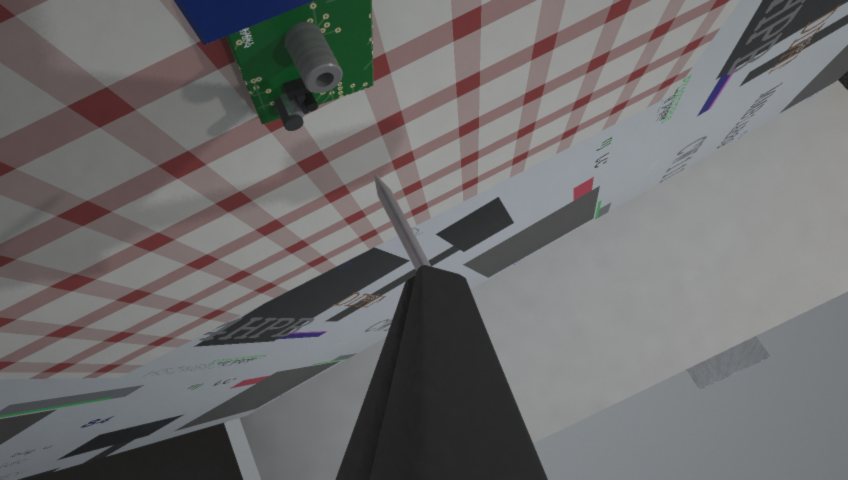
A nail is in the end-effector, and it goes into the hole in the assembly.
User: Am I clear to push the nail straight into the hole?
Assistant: Yes. It's lined up and straight, so guide it straight in.
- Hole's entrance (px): (324, 80)
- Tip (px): (374, 174)
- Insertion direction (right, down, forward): [-0.45, -0.85, 0.28]
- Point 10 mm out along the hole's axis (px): (341, 112)
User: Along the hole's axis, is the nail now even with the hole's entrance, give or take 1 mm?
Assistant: No
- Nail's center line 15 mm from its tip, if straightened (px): (404, 231)
